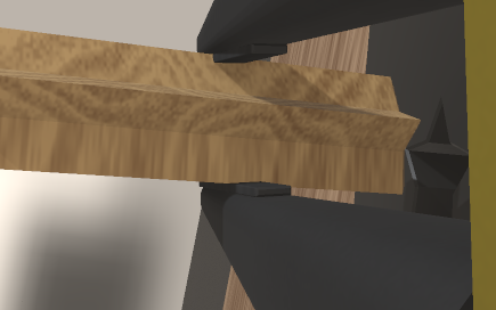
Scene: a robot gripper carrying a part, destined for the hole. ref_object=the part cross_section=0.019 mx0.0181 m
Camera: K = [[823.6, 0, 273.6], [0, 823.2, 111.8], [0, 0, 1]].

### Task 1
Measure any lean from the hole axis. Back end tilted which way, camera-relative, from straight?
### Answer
Toward the camera.
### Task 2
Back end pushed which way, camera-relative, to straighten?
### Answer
Away from the camera.
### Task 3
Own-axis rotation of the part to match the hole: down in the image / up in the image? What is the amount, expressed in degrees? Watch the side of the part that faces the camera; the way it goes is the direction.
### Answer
1.7° down
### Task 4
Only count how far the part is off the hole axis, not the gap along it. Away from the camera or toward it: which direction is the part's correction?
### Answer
Away from the camera.
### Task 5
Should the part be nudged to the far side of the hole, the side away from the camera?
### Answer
Yes
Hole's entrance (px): [434, 176]
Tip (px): [389, 140]
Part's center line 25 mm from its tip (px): [242, 126]
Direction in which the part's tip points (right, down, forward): [0.92, 0.09, 0.39]
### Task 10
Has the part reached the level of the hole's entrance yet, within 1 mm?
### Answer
No
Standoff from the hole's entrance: 9 mm
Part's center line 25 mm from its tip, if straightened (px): [235, 126]
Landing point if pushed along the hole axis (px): [439, 145]
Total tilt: 8.2°
